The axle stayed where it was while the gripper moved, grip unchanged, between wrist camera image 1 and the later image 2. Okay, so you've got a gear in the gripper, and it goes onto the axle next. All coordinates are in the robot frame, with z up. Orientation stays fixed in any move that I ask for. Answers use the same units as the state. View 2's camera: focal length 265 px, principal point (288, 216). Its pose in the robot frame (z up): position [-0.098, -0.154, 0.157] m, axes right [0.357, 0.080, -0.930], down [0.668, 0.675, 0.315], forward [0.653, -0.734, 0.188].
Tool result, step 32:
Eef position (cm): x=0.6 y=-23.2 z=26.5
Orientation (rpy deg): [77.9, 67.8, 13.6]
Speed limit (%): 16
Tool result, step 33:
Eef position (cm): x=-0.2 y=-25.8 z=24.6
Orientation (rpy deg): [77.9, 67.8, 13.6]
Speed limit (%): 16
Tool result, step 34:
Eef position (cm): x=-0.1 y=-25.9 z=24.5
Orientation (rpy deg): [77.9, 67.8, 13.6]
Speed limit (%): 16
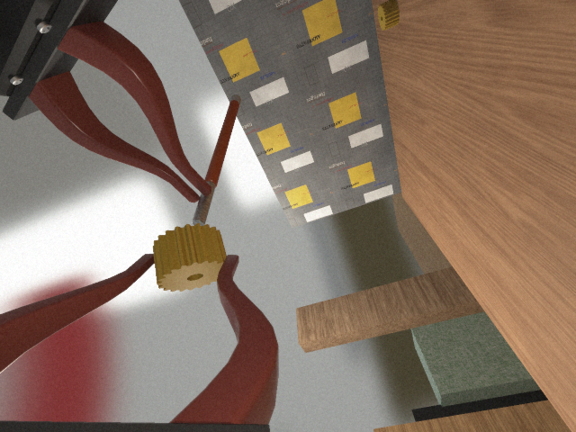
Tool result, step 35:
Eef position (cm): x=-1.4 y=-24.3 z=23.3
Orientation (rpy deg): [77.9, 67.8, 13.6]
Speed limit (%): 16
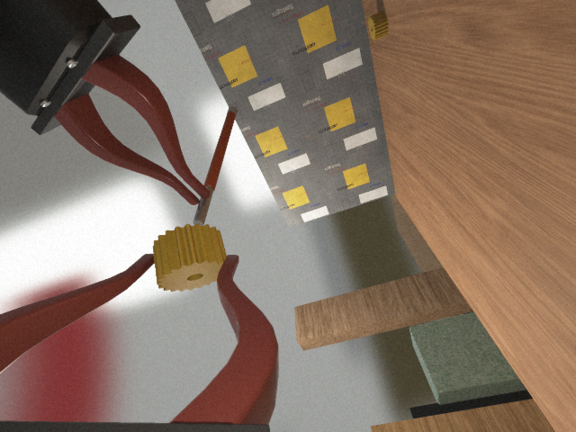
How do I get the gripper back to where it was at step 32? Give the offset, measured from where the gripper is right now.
x=2.0 y=1.1 z=3.2
